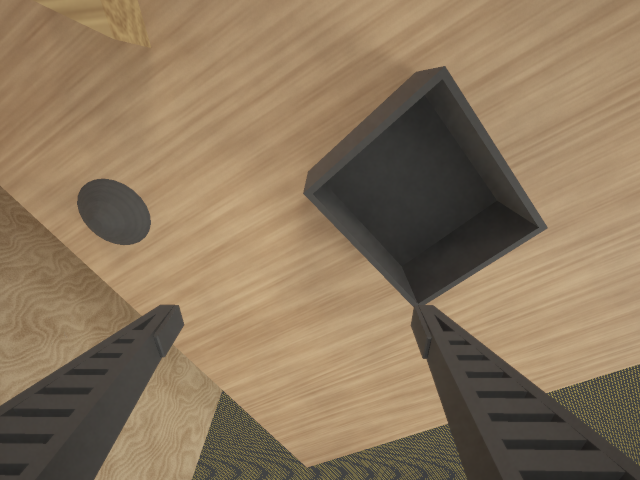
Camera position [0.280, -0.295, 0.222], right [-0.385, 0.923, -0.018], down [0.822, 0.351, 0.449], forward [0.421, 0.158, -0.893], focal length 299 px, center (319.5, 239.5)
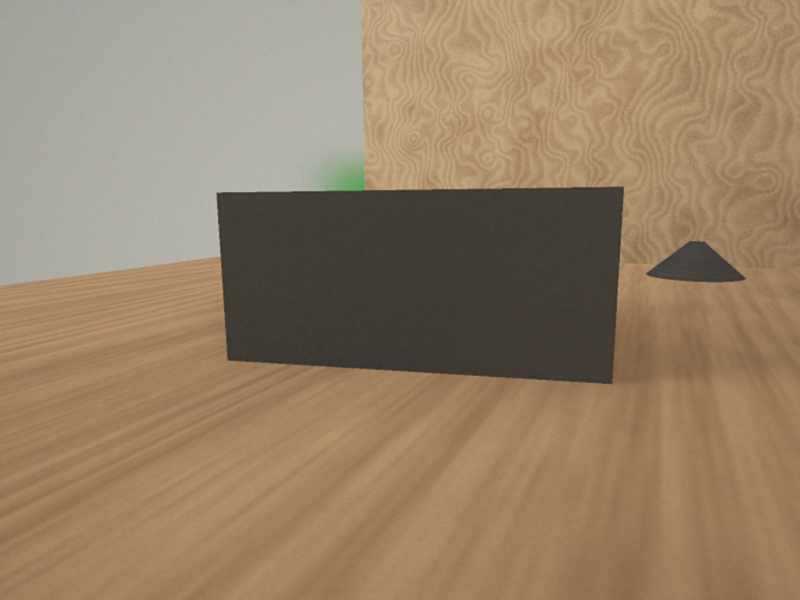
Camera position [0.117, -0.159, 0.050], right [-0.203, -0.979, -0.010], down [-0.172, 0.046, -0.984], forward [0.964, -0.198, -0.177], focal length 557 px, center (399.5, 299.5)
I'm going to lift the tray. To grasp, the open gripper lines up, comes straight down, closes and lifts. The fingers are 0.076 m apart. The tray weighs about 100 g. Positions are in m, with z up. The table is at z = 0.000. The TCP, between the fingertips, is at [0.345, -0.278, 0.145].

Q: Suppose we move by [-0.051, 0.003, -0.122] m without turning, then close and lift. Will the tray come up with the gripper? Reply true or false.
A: true

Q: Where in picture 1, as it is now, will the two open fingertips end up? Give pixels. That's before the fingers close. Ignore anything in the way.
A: [285, 127] and [407, 126]

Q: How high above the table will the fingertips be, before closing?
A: 0.023 m

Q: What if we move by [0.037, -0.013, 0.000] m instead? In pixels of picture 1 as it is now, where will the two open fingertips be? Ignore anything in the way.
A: [129, 374] and [330, 375]

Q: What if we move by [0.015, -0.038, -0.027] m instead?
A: [111, 267] and [294, 267]

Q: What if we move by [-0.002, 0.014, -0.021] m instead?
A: [240, 286] and [432, 286]

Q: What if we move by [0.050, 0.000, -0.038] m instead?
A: [195, 334] and [342, 334]
